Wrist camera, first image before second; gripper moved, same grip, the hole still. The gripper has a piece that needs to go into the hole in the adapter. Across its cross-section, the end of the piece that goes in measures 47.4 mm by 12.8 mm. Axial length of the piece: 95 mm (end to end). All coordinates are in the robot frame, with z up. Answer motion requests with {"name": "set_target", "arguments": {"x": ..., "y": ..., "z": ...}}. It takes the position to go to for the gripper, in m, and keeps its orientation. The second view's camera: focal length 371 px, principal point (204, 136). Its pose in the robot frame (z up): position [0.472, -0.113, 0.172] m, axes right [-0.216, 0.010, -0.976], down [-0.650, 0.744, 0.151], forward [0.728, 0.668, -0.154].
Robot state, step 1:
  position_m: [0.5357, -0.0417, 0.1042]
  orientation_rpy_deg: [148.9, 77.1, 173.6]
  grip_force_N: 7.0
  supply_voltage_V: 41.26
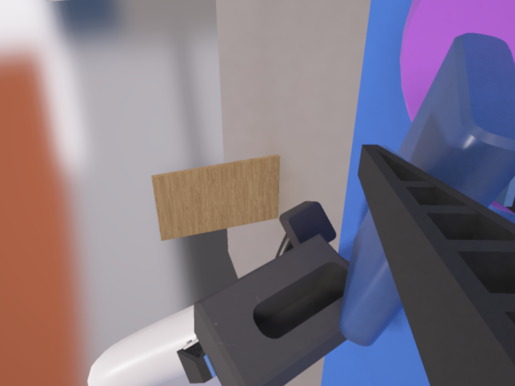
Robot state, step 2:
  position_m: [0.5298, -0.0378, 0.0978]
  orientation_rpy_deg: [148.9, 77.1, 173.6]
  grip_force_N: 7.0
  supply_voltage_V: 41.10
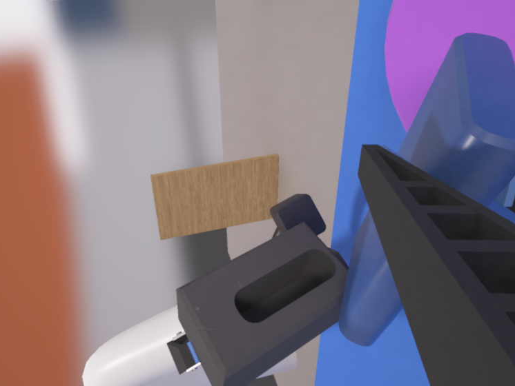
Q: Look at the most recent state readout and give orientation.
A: [148.9, 77.1, 173.6]

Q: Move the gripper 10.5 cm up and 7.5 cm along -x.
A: {"name": "set_target", "arguments": {"x": 0.4548, "y": -0.0378, "z": 0.2028}}

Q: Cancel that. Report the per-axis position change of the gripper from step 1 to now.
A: [-0.0059, 0.0039, -0.0064]
